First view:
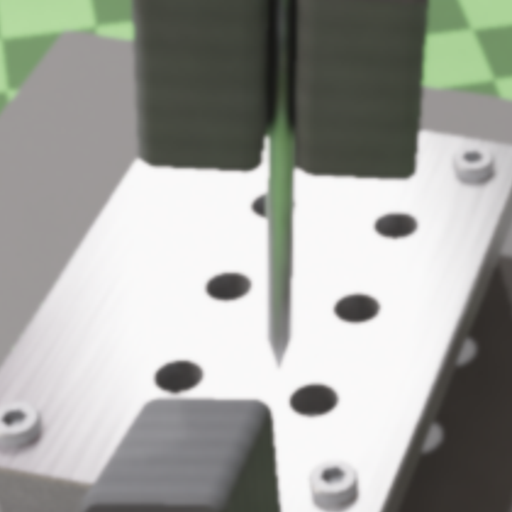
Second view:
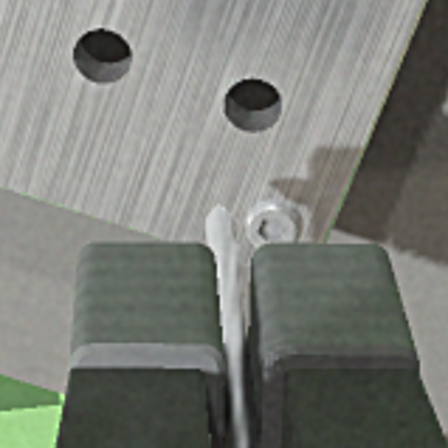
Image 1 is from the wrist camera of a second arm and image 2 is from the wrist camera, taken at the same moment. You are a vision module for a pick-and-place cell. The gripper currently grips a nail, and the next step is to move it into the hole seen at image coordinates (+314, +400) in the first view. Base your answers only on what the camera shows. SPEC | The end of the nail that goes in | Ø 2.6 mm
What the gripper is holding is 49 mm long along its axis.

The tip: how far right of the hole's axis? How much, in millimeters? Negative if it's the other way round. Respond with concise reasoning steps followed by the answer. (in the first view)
Tip at [278, 369], hole at [314, 400]
Gap along the axis ≈ 9.5 mm
Pushed straight in, it lands at [287, 438]
Its miss has a component of 30.7 px left
Scale that way ≈ 10.22 px/mm
Offset = 30.7 / 10.22 = 3.0 mm
Final answer: -3.0
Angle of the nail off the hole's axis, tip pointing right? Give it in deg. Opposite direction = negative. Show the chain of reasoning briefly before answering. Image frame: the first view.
Tip at [278, 369]
30 mm back along its center line: [282, 91]
If it were straight, that would be at [245, 109]
The difference has a component of 38.9 px right
At about 12.12 px/mm, that's 38.9 / 12.12 = 3.2 mm
Its tail end leans asin(3.2 / 30) = 6° that way, so its tip points left
Final answer: -6
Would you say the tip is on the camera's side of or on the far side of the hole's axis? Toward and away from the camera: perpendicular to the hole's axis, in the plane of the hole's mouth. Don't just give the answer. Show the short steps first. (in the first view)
The first view: tip at [278, 369], hole at [314, 400]
The second view: tip at [218, 206], hole at [253, 105]
Let g be the gap along the axis, d the offset away from the first view's camera, and s the offset to the right in the first view
s ≈ -3.0 mm
In the first view it looks 3.2 mm out along the axis: 0.71 g + 0.7 d + 0.01 s = 3.2
In the second view it looks 9.0 mm out along the axis: 0.43 g - 0.89 d - 0.16 s = 9.0
Solving: g = 9.5 mm, d = -5.0 mm
Final answer: Camera's side
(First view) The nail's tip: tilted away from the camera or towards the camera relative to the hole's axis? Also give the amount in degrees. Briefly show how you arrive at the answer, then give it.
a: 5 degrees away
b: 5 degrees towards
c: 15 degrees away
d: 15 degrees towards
If it were straight, the nail would be seen about 47° from end-on
It's seen about 52° from end-on
Its tail end leans 52 - 47 = 5° away from the camera, so its tip points towards the camera
Final answer: b
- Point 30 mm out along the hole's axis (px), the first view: [287, 160]
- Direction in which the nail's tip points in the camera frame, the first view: [-0.13, 0.77, 0.62]
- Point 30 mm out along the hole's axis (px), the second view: [234, 272]
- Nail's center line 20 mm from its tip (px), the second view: [227, 305]
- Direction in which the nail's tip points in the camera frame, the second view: [0.00, -0.41, 0.91]
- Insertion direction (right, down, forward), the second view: [0.10, -0.49, 0.87]
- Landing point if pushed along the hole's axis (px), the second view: [224, 157]
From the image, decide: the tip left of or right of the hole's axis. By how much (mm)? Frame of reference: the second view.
2.0 mm left
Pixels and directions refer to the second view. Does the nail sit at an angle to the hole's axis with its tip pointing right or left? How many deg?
5 degrees left
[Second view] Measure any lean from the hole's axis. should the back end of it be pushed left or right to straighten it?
left
